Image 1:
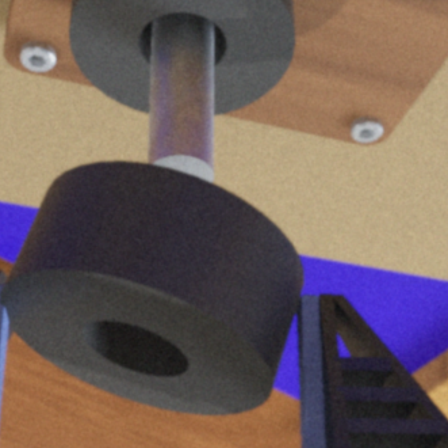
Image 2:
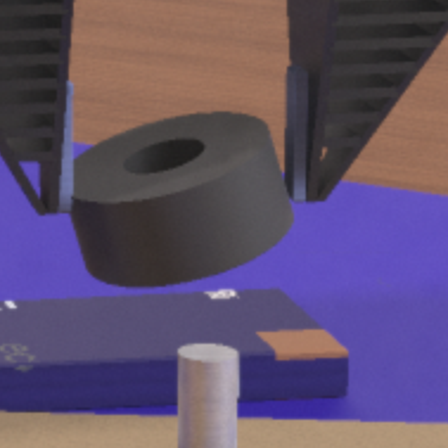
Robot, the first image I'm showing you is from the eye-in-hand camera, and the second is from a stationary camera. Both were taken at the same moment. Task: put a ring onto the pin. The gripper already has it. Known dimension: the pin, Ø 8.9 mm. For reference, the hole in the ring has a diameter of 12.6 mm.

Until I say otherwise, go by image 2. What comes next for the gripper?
Tilt the ring's back end 15 degrees right and 7 degrees to the far side, pivoting on its leading end. Move the ring 3 mm right and 7 mm to the near side. Then push it straight on.
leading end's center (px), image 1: (174, 246)
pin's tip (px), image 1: (180, 176)
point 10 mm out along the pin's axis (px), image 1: (179, 240)
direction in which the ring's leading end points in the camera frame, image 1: [0.28, -0.86, 0.44]
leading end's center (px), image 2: (189, 240)
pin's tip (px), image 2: (207, 352)
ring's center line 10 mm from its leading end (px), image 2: (171, 181)
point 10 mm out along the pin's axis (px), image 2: (207, 288)
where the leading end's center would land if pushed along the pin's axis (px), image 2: (188, 338)
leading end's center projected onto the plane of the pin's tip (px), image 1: (176, 142)

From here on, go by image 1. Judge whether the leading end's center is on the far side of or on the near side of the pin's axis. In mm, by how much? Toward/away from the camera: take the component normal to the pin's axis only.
near side, 7 mm

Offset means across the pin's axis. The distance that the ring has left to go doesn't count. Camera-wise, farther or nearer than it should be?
Nearer

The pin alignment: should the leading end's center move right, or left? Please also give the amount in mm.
right, 1 mm

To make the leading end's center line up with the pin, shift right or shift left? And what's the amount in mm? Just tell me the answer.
right, 1 mm
